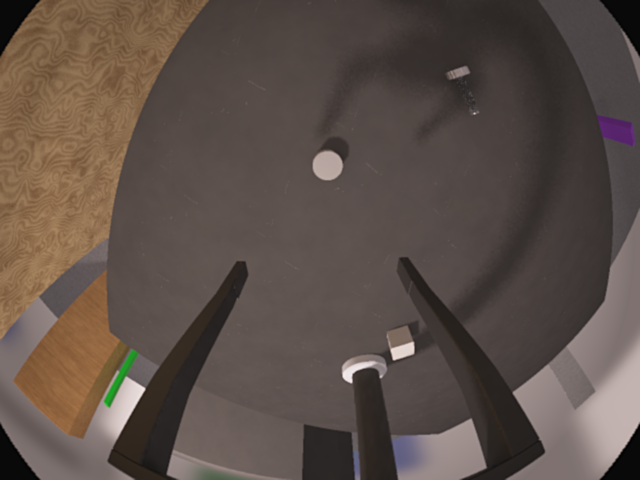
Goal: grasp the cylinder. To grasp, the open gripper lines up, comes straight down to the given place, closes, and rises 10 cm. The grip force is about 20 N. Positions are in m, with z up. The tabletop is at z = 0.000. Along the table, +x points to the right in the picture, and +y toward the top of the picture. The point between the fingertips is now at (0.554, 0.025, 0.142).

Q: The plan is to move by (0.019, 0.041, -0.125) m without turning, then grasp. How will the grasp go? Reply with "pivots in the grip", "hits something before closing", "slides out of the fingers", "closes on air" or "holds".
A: holds
